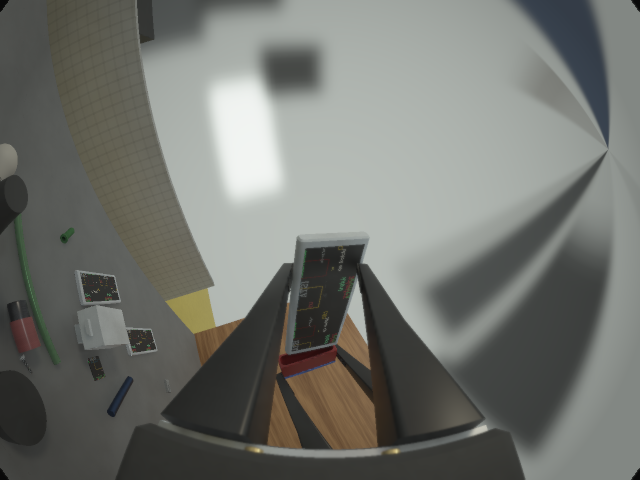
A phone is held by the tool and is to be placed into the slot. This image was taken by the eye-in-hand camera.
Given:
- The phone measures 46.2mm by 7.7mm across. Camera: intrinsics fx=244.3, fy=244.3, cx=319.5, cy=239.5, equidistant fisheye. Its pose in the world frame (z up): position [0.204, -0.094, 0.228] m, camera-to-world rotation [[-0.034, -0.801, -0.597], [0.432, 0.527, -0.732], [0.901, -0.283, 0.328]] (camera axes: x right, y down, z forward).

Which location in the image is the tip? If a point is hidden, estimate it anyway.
(311, 346)

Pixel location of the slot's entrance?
(307, 353)

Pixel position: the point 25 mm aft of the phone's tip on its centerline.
(315, 328)

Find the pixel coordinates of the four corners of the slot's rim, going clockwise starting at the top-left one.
(278, 356), (330, 340), (334, 348), (282, 366)

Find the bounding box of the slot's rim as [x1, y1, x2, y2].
[278, 340, 334, 366]

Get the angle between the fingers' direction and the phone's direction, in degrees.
88.9°

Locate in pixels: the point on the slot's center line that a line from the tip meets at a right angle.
(306, 348)

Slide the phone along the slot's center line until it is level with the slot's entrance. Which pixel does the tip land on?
(311, 351)

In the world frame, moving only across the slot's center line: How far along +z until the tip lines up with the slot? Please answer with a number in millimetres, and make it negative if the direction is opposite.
-4.6

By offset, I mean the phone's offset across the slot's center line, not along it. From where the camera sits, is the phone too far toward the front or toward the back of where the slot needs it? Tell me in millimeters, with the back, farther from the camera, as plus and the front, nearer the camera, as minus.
+1.8 mm

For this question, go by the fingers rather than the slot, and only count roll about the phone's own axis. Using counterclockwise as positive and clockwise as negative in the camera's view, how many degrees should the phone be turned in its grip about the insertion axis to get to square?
-22.6°

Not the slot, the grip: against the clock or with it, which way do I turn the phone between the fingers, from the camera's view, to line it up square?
with

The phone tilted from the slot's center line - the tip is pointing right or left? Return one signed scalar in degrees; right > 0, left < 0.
-8.5

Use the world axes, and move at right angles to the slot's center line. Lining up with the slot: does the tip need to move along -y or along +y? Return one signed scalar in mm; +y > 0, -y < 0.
+0.1

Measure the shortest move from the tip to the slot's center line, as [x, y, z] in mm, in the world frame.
[0.2, 0.1, -4.6]

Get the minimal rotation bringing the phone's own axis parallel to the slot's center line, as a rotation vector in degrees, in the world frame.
[0, 10, 2]

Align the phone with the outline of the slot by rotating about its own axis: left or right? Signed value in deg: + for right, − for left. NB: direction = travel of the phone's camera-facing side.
+1.8

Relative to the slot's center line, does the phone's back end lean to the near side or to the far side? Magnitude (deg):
Far side, 5.8°

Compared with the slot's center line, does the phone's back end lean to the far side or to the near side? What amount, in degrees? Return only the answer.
Far side, 5.8°
